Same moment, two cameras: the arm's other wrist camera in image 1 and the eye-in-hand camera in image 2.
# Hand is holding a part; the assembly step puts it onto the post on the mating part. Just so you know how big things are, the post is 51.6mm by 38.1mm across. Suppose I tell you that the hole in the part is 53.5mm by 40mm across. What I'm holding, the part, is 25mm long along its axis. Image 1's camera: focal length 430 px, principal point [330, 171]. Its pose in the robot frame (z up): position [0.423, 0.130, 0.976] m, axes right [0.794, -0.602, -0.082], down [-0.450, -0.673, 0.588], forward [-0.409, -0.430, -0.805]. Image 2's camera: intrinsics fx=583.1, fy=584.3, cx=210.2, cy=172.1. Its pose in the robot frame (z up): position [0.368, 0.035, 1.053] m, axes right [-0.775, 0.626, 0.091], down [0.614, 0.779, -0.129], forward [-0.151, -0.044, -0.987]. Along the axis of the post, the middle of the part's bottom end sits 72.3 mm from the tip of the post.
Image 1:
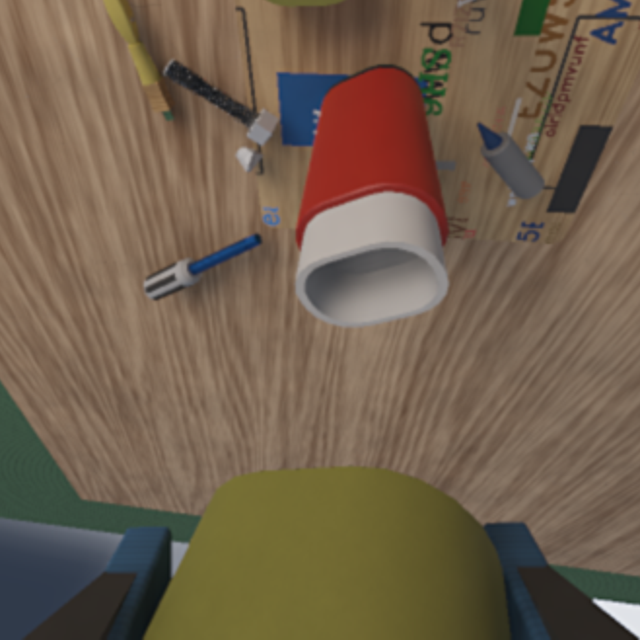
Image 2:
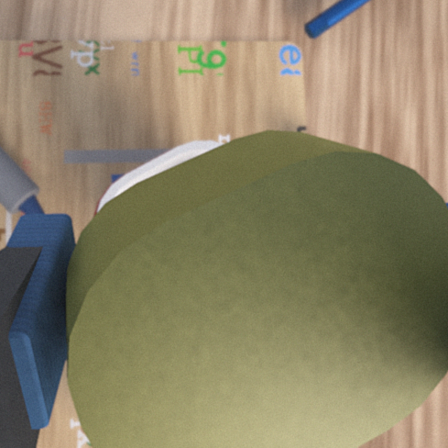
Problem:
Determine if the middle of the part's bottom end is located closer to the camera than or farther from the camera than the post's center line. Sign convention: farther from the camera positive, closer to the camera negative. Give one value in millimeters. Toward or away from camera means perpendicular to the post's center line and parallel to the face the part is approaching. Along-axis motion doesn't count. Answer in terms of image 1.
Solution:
-13
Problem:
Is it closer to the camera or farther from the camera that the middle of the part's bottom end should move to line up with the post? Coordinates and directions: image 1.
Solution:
Farther
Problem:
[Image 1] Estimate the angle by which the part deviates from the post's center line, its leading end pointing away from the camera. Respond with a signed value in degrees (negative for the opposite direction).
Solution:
+18
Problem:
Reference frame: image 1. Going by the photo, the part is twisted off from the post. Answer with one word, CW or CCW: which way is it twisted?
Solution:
CW
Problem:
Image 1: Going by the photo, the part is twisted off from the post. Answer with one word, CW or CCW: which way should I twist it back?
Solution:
CCW
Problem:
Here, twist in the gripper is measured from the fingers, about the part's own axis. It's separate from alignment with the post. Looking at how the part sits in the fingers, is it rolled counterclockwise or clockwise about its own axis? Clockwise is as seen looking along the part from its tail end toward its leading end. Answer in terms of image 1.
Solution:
Counterclockwise
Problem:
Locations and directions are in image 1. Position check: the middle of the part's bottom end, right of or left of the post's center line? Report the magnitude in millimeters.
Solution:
Left, 5 mm
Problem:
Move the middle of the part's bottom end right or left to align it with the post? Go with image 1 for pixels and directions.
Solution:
Right
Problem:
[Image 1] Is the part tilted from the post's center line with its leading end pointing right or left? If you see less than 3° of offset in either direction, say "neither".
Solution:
Right
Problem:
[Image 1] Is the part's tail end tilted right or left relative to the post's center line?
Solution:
Left
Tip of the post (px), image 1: [369, 288]
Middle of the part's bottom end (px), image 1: [343, 554]
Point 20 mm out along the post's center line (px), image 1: [369, 342]
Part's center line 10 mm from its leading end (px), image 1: [331, 623]
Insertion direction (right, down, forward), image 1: [0.08, -0.59, 0.81]
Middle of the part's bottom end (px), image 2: [231, 271]
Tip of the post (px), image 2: [182, 216]
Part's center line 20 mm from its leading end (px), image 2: [272, 320]
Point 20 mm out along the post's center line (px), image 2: [186, 212]
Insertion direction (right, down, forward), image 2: [-0.09, 0.13, 0.99]
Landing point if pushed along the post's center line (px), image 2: [200, 261]
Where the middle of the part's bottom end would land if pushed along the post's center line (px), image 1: [356, 260]
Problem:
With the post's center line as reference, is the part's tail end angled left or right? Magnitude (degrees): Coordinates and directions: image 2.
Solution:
Right, 9°
